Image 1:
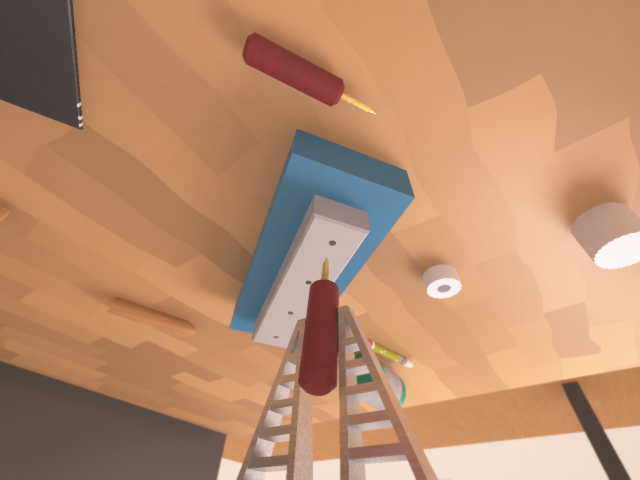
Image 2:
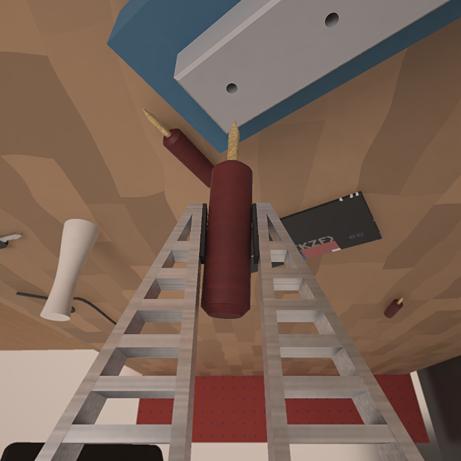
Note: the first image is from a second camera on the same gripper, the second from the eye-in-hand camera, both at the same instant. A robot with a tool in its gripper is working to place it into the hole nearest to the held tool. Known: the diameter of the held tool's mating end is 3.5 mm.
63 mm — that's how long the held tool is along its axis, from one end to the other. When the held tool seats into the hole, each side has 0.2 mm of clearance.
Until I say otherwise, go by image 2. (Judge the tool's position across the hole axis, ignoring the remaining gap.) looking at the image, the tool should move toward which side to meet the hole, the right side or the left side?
the left side
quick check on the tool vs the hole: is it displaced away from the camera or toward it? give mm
away from the camera, 3.5 mm
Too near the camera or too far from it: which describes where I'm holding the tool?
Too far from it.
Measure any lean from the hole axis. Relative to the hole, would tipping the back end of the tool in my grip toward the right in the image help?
Yes
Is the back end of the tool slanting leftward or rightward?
It slants leftward.
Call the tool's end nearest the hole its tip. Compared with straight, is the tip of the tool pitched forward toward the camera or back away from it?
The tip is pitched forward toward the camera.
